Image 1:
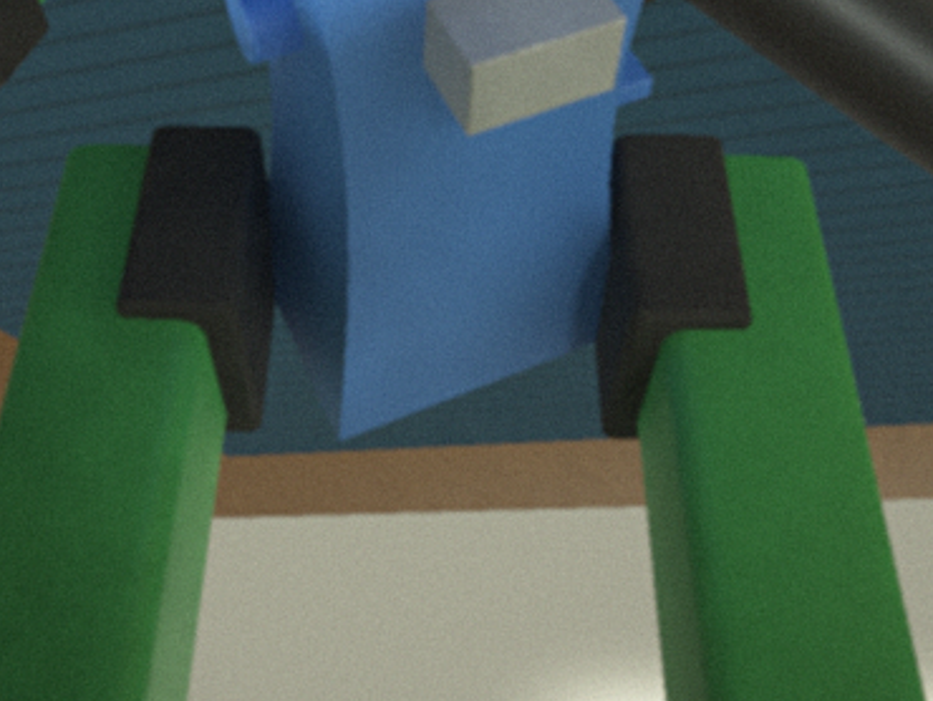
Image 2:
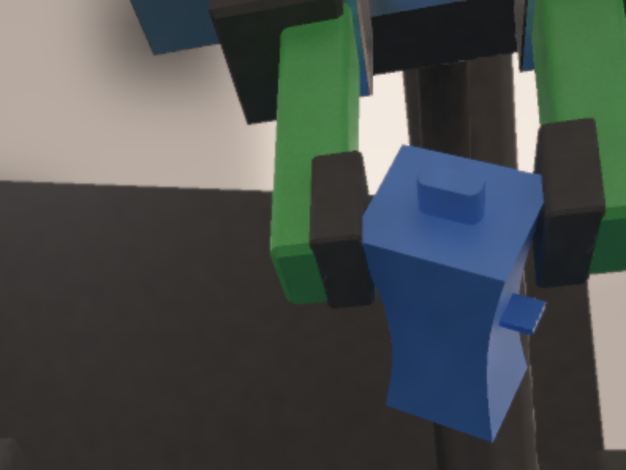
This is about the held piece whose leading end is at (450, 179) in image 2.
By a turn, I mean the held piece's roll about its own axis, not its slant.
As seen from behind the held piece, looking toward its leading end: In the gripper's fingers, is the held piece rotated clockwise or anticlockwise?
anticlockwise
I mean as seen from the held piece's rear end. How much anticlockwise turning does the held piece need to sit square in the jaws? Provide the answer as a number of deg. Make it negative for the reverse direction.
-25
